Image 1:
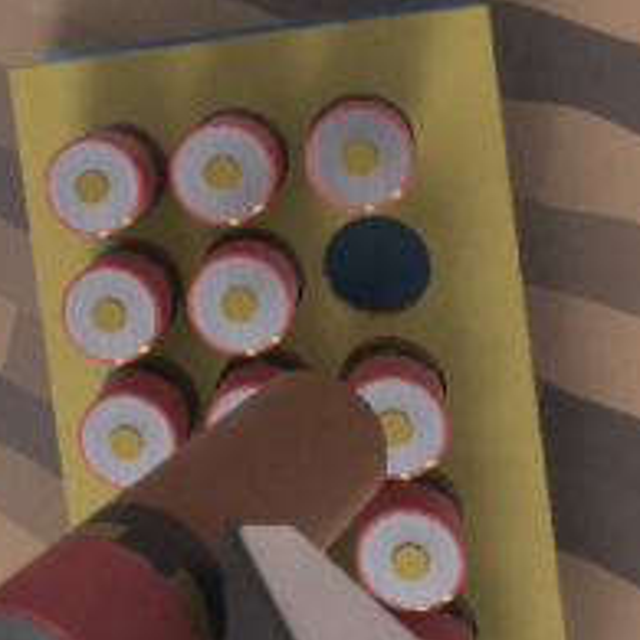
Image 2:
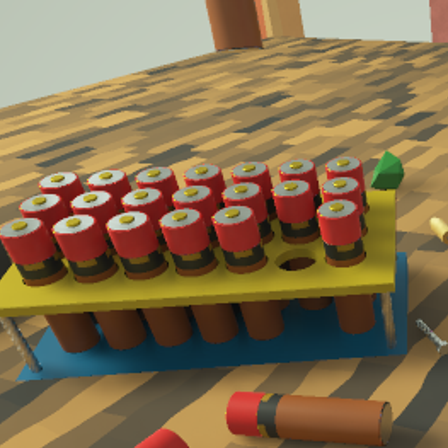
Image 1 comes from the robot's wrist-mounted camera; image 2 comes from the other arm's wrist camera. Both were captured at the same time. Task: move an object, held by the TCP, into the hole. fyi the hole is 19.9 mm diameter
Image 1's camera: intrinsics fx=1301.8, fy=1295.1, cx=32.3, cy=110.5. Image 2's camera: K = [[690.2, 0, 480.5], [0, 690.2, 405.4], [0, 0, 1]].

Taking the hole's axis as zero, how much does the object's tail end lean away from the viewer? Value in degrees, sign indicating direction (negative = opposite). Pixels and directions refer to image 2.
19
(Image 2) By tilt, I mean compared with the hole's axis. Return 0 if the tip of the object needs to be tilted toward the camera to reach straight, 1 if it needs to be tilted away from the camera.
1
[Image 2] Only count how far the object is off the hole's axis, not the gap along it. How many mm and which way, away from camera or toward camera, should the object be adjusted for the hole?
8.7 mm toward the camera.
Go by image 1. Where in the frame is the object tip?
[316, 440]
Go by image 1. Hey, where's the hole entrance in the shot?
[376, 266]
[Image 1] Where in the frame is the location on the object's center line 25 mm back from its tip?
[230, 519]
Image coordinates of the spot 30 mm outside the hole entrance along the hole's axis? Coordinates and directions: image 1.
[376, 299]
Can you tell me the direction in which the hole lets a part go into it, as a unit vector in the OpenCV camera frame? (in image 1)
[0.25, -0.07, 0.97]
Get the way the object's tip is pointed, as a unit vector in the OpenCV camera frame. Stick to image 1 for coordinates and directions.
[0.55, -0.13, 0.82]
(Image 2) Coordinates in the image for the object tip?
[240, 50]
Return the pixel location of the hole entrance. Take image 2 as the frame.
[296, 259]
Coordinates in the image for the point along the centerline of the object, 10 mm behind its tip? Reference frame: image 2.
[234, 22]
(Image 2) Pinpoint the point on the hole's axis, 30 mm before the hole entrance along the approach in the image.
[282, 200]
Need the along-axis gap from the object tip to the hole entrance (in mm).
90.1 mm
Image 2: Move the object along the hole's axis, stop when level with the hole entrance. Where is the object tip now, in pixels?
[288, 251]
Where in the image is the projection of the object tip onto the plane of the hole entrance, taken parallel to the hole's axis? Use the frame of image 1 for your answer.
[337, 294]
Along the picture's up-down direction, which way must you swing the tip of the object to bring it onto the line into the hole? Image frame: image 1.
Downward
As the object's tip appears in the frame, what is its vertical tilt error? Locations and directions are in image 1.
Tip tilted up
